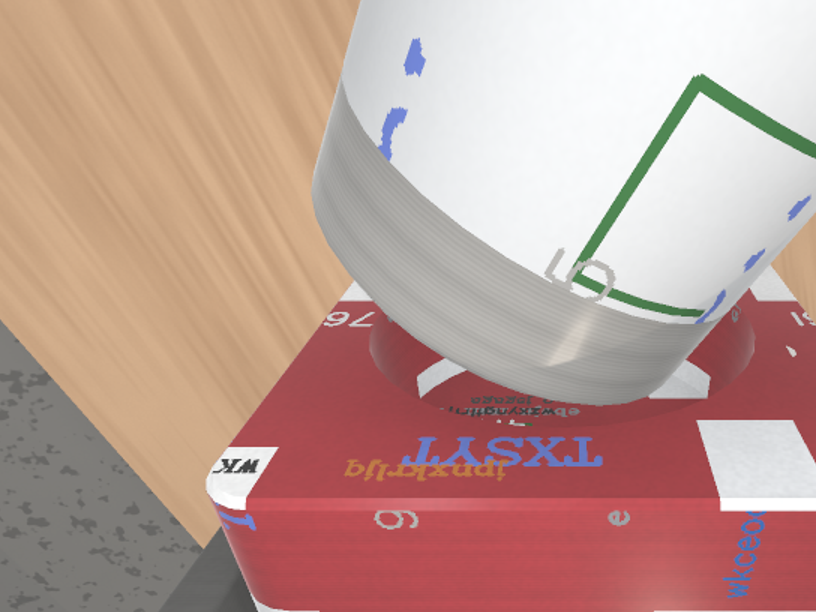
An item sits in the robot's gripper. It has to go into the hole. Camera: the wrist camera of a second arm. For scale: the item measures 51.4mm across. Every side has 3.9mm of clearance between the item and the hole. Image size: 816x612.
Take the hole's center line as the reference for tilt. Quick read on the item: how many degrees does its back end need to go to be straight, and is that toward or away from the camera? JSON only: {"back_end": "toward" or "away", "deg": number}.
{"back_end": "away", "deg": 12}

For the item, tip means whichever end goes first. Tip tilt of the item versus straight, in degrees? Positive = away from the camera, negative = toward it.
+12°

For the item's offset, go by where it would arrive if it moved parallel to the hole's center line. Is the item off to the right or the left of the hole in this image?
The left

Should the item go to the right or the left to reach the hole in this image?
The right

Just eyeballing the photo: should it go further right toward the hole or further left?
It should go further right.

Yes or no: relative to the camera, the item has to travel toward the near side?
No

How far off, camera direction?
9.4 mm too close to the camera.

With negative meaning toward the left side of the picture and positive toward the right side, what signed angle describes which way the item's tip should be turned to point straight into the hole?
+29°

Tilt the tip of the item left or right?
Right

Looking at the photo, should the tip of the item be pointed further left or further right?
It should be pointed further right.
